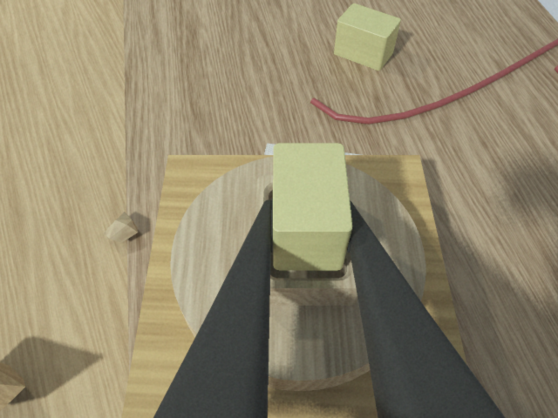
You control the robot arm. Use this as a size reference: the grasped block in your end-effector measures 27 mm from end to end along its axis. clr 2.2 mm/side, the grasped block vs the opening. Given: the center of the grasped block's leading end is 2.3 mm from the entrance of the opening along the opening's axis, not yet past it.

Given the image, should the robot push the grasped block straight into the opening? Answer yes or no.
Yes. It's lined up and straight, so slide it straight in.
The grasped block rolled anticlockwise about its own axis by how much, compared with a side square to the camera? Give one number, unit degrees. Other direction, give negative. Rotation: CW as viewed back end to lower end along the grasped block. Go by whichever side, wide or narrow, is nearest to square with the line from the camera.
+6
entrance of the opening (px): [306, 227]
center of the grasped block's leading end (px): [306, 227]
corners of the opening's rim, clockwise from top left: [268, 184], [340, 184], [348, 275], [267, 275]
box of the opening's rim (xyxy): [267, 184, 348, 275]
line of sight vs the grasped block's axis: 32°
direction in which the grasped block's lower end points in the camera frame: [0.00, 0.56, 0.83]
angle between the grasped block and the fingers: 71°
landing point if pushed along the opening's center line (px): [306, 230]
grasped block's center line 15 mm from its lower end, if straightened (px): [308, 204]
